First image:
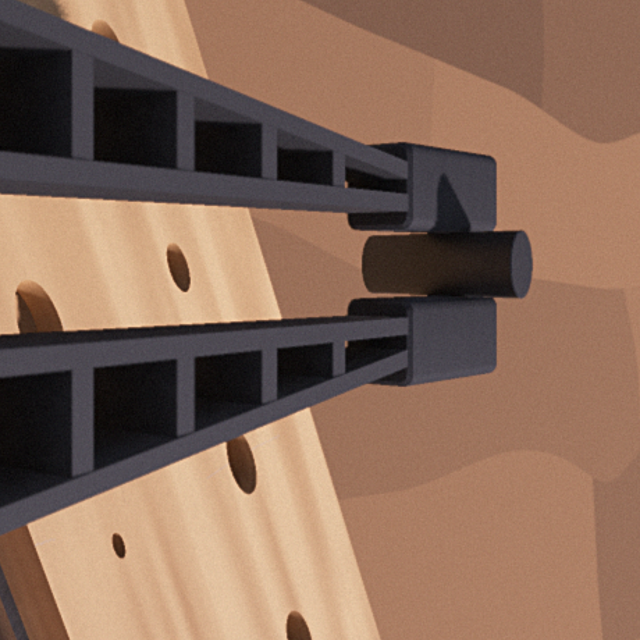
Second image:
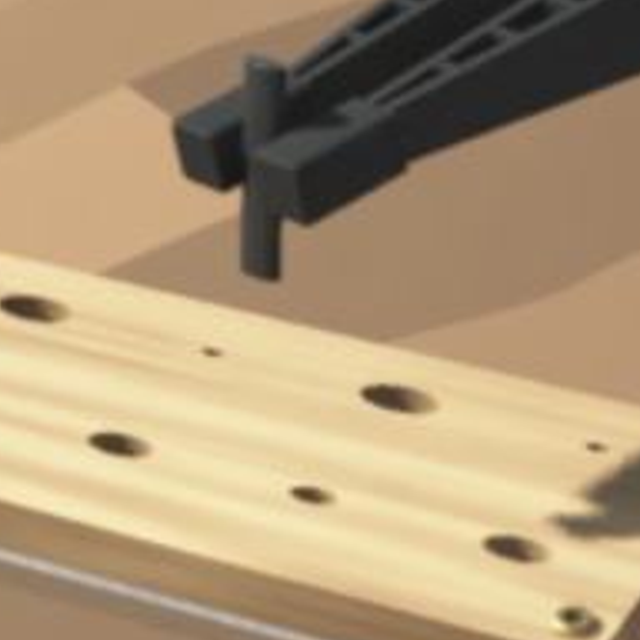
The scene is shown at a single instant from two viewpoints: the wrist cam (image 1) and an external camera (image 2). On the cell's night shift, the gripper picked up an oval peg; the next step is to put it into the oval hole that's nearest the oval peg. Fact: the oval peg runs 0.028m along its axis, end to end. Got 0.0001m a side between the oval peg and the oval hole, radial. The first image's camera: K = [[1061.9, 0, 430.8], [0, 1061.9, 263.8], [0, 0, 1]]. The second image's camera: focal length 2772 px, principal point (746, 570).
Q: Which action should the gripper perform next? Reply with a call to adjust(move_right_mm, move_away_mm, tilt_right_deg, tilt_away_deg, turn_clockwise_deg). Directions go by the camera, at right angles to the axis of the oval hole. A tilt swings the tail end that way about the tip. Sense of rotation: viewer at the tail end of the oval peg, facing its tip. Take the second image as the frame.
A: adjust(2.7, -1.6, -9, -14, -19)
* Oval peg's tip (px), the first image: (371, 264)
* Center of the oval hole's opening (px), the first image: (178, 267)
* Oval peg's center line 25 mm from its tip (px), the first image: (505, 264)
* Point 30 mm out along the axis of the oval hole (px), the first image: (334, 245)
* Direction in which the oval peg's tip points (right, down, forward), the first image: [-0.62, 0.00, 0.79]
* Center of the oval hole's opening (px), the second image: (313, 495)
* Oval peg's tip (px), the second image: (260, 274)
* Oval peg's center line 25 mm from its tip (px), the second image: (265, 83)
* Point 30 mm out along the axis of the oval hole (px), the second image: (286, 310)
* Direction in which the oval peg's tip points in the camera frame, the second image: [-0.09, 0.91, 0.40]
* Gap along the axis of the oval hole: 34.9 mm
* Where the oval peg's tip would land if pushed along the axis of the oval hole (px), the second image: (293, 491)
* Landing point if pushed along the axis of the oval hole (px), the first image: (186, 287)
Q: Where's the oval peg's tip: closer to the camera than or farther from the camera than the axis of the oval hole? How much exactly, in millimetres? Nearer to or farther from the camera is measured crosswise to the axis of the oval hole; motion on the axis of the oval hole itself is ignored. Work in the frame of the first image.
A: Farther, 0.9 mm
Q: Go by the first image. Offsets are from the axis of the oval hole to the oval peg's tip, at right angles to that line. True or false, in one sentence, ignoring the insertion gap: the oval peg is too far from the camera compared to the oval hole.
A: True, it is too far from the camera.
